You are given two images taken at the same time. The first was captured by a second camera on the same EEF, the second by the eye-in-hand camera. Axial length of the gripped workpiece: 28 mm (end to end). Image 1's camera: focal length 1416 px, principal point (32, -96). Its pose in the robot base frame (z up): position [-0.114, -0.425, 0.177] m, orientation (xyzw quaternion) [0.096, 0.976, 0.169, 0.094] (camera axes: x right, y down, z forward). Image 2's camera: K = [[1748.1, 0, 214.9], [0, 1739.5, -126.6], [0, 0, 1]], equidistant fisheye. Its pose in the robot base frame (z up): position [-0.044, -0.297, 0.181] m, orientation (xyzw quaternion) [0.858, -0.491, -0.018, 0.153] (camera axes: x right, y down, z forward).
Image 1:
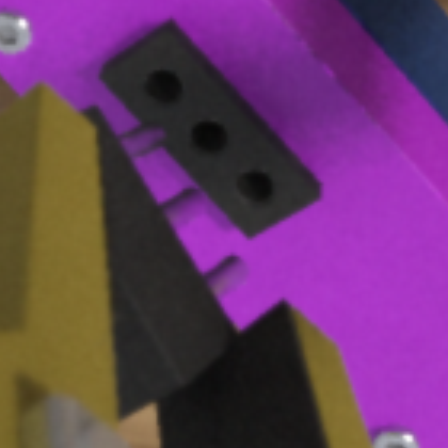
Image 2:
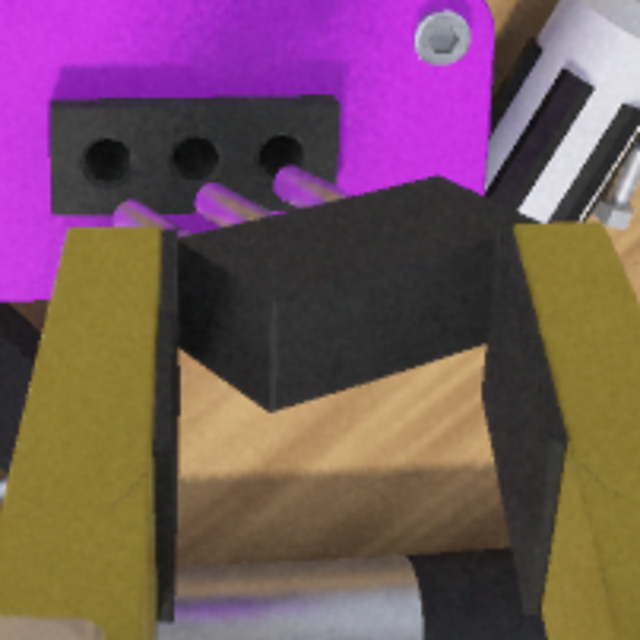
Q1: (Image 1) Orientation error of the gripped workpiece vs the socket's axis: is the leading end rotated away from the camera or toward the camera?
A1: away
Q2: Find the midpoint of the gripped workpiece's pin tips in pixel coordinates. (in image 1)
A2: (192, 202)
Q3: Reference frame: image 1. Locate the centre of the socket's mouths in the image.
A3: (209, 138)
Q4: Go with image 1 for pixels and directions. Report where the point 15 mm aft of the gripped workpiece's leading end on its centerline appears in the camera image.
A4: (131, 239)
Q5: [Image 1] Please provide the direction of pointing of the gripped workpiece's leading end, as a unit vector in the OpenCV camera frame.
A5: [0.49, -0.06, 0.87]
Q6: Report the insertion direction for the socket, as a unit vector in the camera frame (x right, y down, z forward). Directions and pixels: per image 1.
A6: [0.23, -0.41, 0.88]
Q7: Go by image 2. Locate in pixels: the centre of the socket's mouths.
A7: (196, 160)
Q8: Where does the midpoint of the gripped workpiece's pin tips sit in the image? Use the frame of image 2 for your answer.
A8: (210, 199)
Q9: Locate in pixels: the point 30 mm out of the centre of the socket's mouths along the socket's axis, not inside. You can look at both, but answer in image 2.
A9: (240, 289)
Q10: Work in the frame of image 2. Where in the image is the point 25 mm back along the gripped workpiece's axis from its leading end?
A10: (391, 303)
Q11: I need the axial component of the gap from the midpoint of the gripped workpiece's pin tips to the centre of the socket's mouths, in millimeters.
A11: 11.5 mm
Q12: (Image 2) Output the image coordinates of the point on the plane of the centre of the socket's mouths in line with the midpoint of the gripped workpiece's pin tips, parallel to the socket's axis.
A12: (195, 156)
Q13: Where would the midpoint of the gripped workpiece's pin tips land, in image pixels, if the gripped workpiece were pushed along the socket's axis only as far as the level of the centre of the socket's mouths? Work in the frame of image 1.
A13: (206, 140)
